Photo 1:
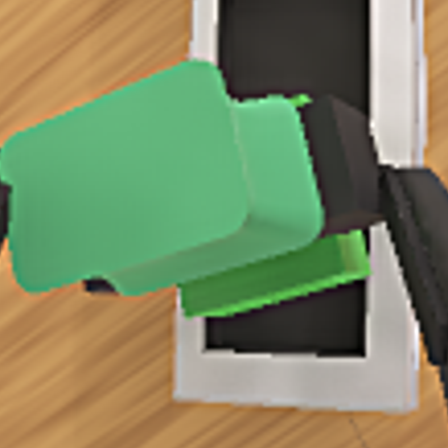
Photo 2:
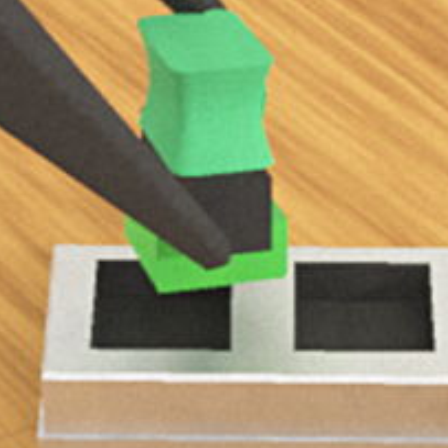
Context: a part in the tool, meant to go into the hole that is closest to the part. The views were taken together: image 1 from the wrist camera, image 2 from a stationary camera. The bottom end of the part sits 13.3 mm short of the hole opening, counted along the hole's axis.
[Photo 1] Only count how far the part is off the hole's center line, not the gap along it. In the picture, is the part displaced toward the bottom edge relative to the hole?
No
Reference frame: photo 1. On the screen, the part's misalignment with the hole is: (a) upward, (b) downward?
(a) upward
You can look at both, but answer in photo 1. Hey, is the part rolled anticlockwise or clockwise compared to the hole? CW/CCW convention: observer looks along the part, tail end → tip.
Anticlockwise
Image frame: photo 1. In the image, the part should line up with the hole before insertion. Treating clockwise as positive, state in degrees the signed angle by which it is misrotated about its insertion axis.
-16°
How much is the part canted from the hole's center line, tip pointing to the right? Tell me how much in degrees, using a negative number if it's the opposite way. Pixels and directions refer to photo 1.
15
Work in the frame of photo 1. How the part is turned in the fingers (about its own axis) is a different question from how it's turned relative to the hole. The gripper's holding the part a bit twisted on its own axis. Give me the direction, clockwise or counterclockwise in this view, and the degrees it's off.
Counterclockwise, 17°
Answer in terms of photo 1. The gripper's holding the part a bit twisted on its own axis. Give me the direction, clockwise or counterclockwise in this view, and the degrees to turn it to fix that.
Clockwise, 17°
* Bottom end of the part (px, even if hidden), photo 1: (278, 216)
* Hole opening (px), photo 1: (286, 272)
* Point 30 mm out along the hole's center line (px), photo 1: (258, 267)
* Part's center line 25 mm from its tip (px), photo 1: (211, 202)
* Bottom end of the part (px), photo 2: (205, 259)
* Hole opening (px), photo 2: (162, 304)
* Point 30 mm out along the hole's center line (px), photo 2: (160, 200)
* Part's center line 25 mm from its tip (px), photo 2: (204, 156)
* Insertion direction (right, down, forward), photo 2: [0.01, 0.79, 0.62]
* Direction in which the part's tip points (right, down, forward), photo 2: [0.01, 0.92, 0.39]
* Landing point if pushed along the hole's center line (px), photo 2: (205, 305)
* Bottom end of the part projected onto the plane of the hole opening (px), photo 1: (288, 222)
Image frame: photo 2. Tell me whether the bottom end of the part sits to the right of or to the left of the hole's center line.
Right
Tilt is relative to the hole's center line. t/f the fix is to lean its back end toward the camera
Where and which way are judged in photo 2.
true
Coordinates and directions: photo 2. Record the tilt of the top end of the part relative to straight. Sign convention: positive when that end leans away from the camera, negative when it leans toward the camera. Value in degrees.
15°
